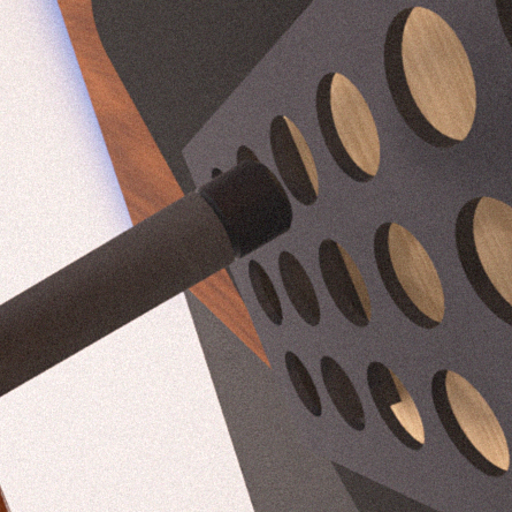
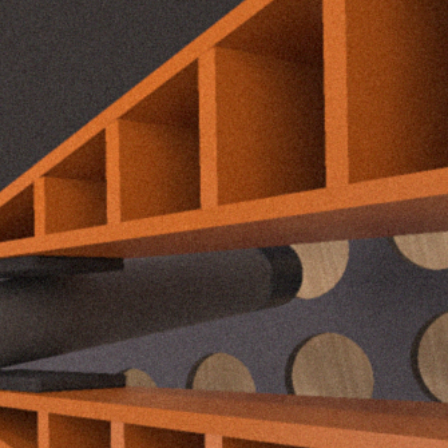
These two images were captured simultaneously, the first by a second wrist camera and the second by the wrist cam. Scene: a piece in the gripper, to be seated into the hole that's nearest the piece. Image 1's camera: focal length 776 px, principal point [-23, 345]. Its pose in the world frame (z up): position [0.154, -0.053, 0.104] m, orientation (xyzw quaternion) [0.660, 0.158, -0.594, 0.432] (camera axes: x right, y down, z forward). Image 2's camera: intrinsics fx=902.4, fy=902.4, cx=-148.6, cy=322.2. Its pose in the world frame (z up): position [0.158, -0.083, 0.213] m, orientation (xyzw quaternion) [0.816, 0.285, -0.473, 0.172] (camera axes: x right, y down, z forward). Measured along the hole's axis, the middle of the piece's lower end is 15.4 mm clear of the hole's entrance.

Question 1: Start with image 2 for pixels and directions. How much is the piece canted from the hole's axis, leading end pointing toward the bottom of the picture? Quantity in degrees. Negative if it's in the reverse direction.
-7.7

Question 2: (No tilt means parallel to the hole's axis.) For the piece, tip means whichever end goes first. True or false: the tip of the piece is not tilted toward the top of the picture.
False

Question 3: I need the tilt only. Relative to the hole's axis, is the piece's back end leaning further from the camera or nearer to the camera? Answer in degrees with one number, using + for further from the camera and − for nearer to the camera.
-1.4

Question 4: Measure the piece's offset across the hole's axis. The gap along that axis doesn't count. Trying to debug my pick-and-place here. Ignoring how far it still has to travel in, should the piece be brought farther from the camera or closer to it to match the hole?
Farther

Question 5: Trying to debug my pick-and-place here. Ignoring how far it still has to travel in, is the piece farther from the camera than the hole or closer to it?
Closer
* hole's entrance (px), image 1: [346, 128]
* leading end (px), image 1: [271, 192]
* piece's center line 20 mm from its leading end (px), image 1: [158, 258]
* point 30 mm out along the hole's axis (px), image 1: [167, 204]
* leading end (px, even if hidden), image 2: [273, 271]
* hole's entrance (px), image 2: [304, 253]
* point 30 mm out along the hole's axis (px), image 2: [201, 248]
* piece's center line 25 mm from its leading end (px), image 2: [183, 289]
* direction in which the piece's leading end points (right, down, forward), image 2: [0.85, -0.15, 0.50]
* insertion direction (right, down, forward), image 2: [0.87, -0.01, 0.49]
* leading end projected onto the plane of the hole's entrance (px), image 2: [324, 273]
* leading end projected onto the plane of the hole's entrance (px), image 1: [367, 152]

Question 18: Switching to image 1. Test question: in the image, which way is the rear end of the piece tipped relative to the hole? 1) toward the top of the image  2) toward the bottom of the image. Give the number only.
2

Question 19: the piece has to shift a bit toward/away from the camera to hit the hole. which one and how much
away, 3.7 mm

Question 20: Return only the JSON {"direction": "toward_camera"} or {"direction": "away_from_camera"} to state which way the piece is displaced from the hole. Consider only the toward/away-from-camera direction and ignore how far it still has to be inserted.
{"direction": "toward_camera"}
